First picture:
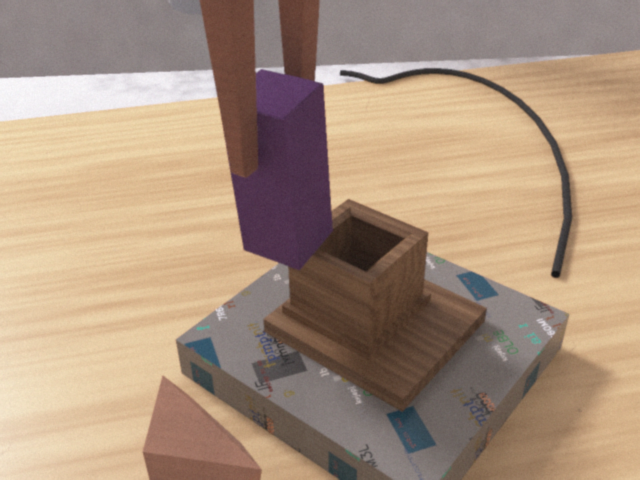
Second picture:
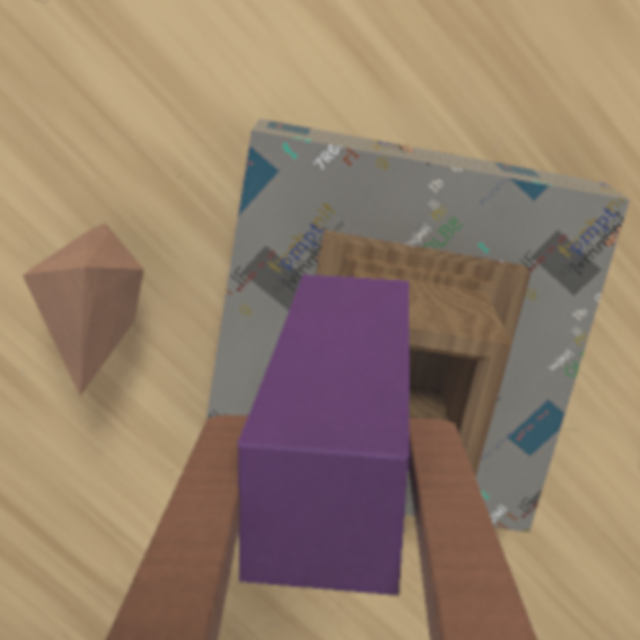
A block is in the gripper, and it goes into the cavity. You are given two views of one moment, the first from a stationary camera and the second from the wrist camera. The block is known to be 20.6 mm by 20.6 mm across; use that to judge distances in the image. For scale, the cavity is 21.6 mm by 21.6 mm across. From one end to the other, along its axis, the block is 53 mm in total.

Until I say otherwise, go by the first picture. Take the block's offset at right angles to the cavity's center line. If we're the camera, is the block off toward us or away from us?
toward us
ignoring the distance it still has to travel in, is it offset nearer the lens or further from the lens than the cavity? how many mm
nearer the lens, 2.9 mm
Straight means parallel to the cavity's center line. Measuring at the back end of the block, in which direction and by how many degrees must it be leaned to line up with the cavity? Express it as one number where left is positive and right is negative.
-3°
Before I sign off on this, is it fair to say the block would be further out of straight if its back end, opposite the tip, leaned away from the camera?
No
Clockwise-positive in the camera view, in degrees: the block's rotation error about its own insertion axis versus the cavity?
-9°
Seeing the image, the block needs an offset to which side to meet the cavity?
The right
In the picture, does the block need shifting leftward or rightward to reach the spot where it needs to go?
It needs shifting rightward.
